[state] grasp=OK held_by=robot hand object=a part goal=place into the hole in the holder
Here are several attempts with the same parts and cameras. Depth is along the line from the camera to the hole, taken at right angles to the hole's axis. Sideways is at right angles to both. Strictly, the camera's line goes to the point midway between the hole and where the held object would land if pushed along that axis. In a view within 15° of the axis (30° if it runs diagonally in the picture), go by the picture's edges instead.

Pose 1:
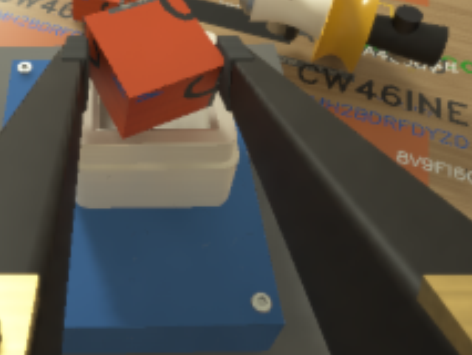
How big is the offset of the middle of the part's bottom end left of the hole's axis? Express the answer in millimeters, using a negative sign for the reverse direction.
2

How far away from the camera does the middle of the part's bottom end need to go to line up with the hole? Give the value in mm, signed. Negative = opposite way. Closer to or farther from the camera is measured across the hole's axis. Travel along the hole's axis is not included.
4
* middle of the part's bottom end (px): [145, 83]
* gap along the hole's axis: 4 mm

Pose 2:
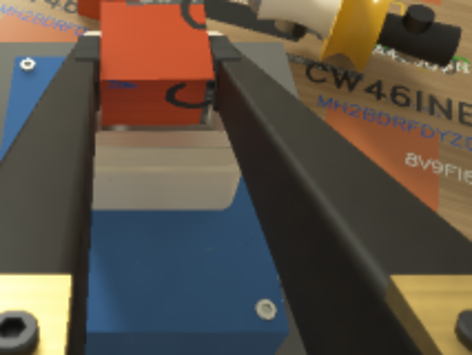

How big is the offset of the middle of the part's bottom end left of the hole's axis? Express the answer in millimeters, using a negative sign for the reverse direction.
1

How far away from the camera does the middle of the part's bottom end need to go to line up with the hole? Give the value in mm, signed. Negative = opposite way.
2
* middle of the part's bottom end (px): [151, 84]
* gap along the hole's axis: 1 mm

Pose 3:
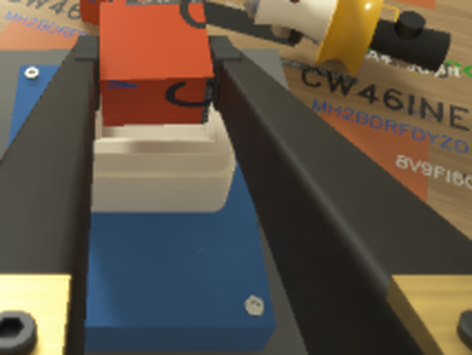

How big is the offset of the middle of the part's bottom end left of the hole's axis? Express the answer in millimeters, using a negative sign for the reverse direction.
0

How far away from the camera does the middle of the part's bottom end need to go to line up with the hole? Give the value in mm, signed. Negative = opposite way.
6
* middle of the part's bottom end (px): [152, 84]
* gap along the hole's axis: 11 mm

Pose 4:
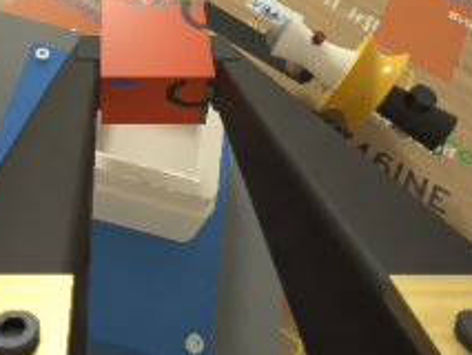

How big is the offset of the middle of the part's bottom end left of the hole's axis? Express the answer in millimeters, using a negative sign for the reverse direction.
4
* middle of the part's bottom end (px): [150, 85]
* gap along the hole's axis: 16 mm

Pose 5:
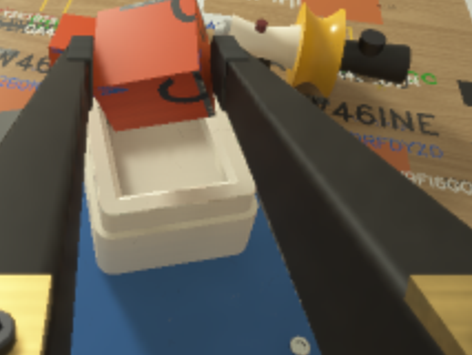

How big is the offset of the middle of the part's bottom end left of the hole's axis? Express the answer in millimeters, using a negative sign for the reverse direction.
1

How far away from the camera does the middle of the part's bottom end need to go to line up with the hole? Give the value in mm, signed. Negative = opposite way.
-6
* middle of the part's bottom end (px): [163, 83]
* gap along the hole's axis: 20 mm

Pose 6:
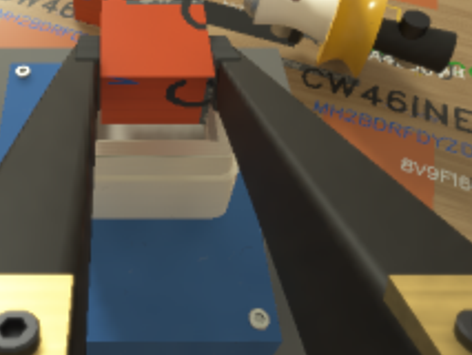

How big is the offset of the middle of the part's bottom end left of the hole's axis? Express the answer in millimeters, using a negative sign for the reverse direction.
0

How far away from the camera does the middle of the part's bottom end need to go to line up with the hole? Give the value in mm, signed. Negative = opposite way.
0
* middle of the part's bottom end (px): [150, 85]
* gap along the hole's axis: 3 mm

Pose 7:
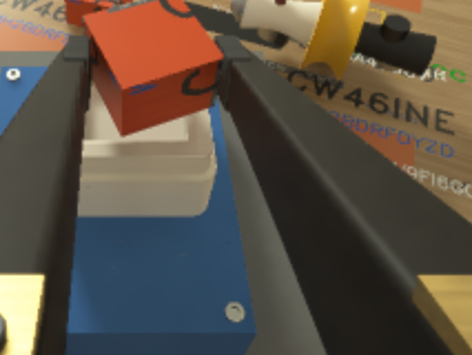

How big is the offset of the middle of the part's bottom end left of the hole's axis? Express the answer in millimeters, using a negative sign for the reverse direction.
-4

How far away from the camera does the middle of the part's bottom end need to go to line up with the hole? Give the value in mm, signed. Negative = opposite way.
4
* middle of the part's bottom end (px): [147, 85]
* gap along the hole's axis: 9 mm

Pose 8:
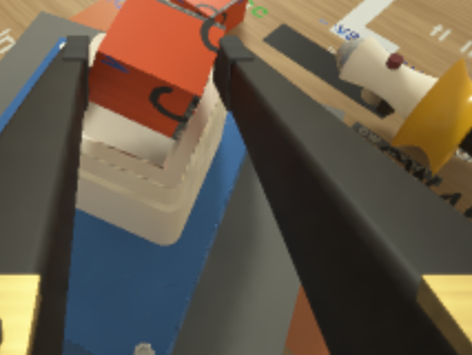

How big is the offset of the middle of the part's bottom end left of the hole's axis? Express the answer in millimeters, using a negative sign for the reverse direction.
-3

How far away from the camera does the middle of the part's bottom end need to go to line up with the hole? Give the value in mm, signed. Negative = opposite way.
-2
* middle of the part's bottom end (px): [145, 84]
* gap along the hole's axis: 6 mm
